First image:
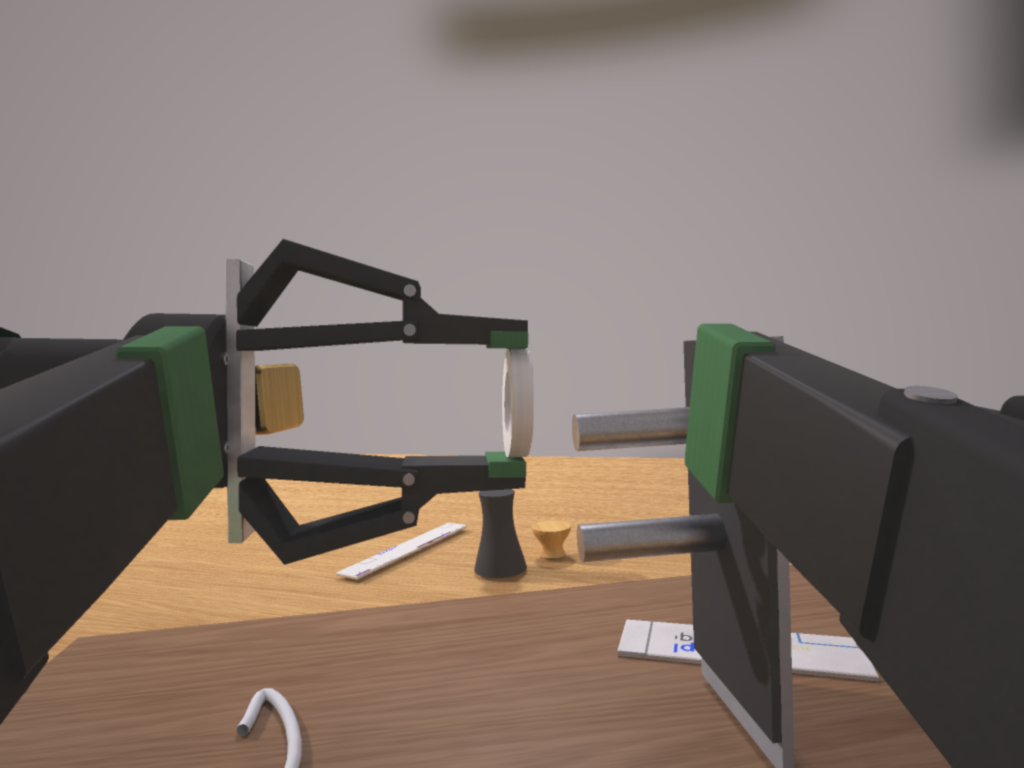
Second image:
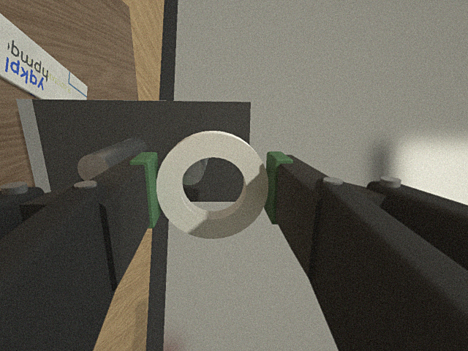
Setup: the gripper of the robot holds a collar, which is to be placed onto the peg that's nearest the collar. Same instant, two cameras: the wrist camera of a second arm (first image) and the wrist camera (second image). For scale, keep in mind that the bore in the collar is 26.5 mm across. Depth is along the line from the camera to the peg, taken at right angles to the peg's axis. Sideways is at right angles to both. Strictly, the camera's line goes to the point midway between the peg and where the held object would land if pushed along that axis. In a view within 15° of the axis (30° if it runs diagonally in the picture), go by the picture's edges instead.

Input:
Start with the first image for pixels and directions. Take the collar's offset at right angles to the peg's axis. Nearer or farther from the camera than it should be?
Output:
nearer
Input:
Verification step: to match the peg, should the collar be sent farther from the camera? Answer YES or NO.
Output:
YES
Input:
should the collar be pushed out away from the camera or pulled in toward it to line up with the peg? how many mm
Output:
pushed out away from the camera, 1.7 mm
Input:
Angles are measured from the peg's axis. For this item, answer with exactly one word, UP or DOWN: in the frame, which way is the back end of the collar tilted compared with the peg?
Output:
UP
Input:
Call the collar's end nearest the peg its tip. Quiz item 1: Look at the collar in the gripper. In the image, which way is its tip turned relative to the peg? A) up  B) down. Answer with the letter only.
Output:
B
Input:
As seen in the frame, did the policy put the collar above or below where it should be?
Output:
Above
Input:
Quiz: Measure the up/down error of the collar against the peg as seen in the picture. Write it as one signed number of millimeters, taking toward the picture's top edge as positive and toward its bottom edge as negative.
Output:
+13.7 mm
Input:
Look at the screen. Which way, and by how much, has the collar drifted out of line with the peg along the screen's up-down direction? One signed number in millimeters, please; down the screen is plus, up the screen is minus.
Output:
-13.7 mm
